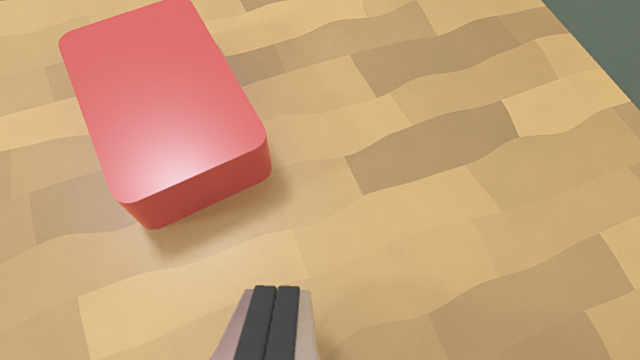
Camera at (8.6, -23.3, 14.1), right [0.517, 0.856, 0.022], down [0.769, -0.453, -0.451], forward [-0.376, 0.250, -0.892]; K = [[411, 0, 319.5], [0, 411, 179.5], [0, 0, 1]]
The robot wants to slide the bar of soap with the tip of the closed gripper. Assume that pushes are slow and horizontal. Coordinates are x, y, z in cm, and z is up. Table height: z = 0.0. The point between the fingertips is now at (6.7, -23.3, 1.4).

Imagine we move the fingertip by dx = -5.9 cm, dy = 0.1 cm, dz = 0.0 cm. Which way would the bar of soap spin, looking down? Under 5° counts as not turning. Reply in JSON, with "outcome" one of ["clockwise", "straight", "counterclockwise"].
{"outcome": "straight"}

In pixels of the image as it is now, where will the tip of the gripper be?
(199, 170)

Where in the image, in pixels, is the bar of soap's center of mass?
(166, 105)

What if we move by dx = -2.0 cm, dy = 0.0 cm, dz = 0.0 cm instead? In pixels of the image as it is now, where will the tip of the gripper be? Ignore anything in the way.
(246, 267)

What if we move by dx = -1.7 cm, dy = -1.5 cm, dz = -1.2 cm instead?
(213, 310)

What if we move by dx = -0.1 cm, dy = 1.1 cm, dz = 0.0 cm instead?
(306, 303)
